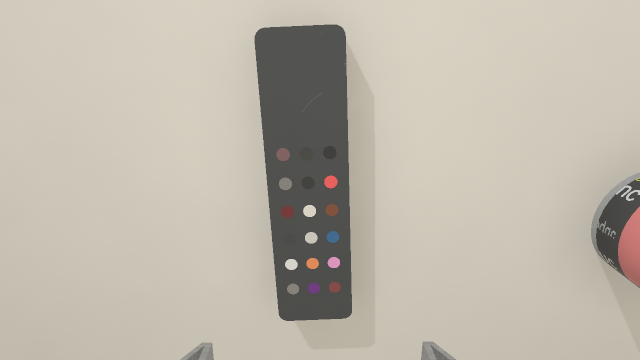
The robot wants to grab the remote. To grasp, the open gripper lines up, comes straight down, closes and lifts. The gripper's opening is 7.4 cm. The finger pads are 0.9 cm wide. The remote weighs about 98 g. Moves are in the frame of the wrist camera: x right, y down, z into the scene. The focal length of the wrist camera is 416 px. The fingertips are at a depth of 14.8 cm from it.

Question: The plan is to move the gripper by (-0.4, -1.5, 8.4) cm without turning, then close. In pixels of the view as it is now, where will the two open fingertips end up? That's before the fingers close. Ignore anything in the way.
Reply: (245, 263) and (377, 263)

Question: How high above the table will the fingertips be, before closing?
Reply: 2.0 cm

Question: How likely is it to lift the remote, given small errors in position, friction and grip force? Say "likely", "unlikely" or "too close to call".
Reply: unlikely

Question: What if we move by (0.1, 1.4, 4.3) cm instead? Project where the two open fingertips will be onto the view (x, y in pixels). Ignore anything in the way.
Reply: (239, 344) and (400, 344)

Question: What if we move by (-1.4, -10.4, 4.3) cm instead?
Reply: (206, 86) and (368, 86)

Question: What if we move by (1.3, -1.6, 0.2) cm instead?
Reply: (251, 307) and (456, 306)
